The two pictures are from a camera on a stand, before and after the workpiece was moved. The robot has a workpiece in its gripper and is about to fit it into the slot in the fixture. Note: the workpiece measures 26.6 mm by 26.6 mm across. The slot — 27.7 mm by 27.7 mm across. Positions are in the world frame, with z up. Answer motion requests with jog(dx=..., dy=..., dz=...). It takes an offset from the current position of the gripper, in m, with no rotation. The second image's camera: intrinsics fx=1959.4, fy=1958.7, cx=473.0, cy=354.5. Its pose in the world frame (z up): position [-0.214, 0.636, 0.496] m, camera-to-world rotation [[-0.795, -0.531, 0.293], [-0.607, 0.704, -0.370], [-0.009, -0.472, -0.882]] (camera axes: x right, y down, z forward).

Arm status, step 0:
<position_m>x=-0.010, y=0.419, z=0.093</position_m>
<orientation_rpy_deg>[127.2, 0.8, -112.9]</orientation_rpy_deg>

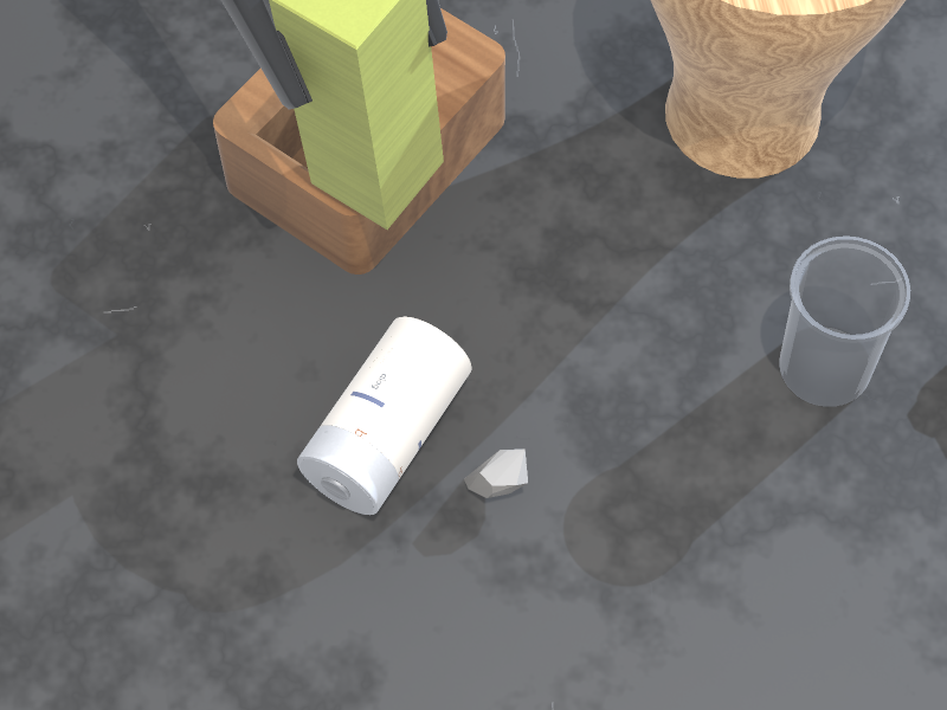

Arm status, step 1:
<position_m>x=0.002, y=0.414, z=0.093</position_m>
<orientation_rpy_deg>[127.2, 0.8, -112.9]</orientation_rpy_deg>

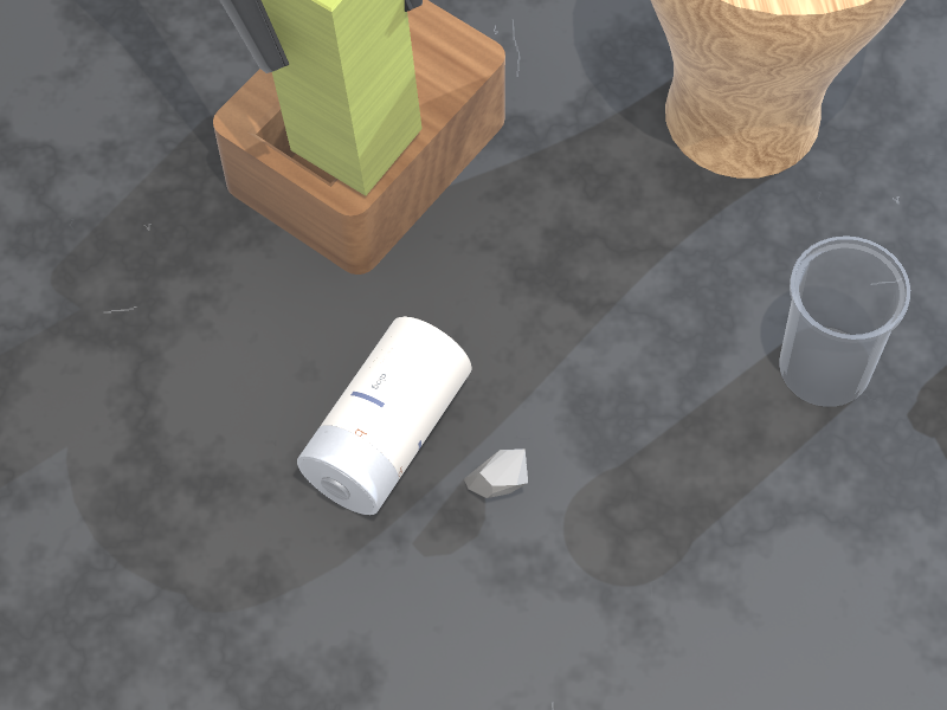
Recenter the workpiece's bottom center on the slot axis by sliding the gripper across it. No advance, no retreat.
jog(dx=0.013, dy=0.000, dz=0.000)
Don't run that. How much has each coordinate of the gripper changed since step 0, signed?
x=0.012, y=-0.005, z=0.000
